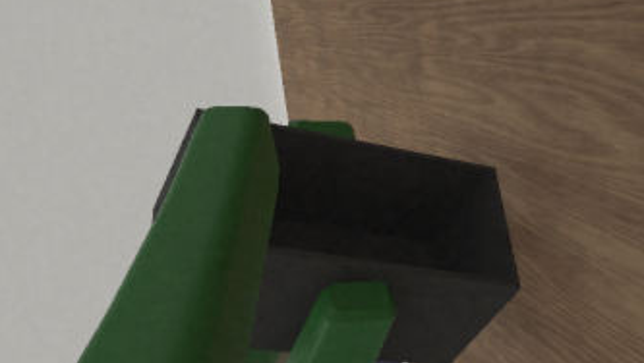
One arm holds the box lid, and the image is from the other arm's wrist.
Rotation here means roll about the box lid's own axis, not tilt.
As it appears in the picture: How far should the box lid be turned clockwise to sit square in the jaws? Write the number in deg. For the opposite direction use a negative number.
-6
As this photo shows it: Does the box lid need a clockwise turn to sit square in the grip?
No
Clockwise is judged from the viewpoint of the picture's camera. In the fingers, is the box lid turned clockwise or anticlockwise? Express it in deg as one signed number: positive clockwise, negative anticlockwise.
+6
